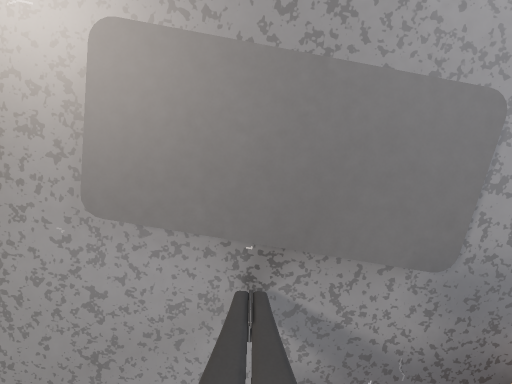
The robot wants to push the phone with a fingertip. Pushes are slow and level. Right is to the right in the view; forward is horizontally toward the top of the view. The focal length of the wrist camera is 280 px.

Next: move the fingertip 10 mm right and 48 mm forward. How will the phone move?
It slides along with almost no turn.
